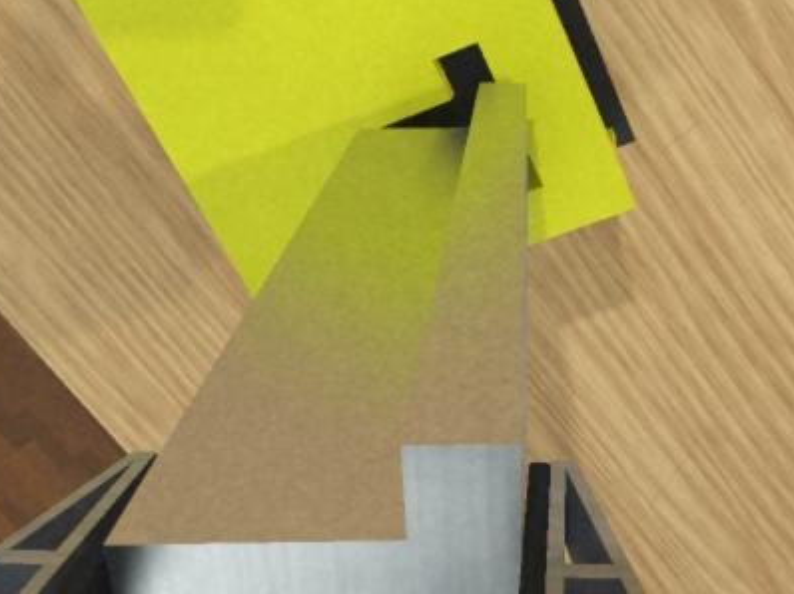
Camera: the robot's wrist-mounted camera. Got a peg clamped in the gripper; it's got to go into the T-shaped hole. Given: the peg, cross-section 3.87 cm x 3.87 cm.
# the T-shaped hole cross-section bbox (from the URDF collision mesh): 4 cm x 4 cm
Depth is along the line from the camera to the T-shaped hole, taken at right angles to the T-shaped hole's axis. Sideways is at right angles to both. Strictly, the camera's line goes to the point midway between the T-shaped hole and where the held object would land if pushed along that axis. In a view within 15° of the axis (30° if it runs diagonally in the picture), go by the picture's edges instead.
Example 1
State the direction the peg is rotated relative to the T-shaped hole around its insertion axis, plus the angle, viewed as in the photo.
clockwise, 23°
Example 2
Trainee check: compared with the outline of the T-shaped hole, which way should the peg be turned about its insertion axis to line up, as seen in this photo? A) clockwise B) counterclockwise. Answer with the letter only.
B
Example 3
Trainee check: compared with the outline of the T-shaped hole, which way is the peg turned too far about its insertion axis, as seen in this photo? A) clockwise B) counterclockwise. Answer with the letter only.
A
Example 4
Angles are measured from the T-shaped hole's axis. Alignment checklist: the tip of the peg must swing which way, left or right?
right
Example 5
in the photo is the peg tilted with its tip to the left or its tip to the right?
left
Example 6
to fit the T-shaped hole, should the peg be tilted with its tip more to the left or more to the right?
right
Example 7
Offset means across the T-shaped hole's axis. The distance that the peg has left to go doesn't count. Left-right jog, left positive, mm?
3.4 mm
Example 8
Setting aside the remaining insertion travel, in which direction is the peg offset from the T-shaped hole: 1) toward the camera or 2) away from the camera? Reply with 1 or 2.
1
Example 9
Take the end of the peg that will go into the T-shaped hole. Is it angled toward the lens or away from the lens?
Away from the lens
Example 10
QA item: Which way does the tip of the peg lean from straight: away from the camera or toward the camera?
The tip leans 2° away from the camera.
